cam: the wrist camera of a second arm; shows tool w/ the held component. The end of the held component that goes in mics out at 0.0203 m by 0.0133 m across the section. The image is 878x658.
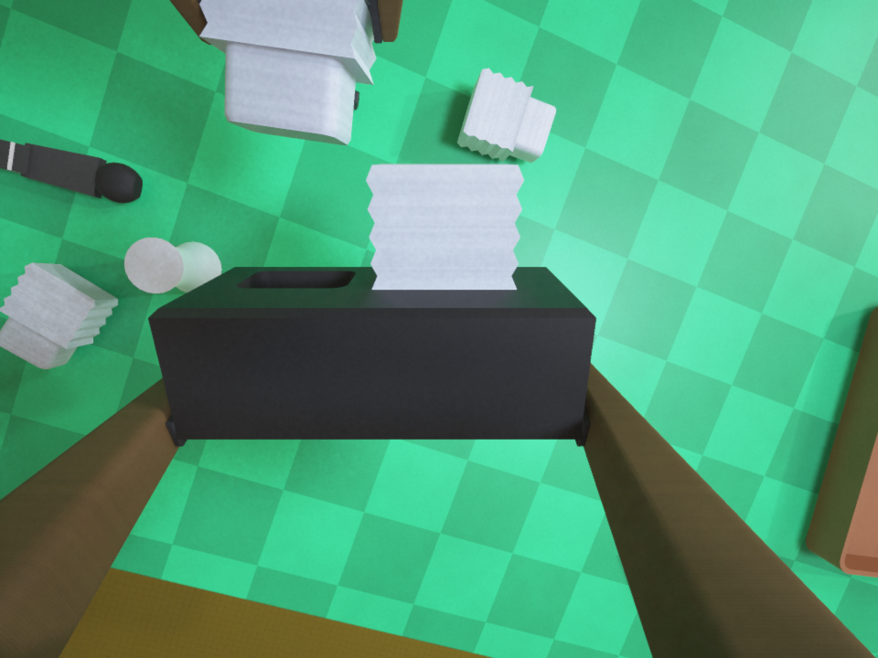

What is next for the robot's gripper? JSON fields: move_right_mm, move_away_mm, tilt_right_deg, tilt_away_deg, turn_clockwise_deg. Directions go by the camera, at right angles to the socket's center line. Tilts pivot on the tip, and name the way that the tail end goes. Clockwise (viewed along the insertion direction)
{"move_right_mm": -1.4, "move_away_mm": -6.3, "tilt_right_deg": -10, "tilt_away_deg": -3, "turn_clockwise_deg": -4}
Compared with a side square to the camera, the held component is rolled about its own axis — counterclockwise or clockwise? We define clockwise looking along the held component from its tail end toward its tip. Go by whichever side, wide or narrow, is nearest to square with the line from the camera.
Clockwise
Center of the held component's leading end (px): [290, 134]
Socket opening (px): [299, 278]
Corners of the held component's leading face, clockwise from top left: [222, 119], [332, 135], [350, 146], [255, 132]
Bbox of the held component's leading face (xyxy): [222, 119, 350, 146]
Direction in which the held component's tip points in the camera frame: [-0.14, 0.95, 0.27]
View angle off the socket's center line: 76°
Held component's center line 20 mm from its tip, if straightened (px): [276, 5]
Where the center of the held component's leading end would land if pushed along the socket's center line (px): [305, 271]
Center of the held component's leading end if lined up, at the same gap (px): [282, 132]
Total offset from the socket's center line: 6.5 mm
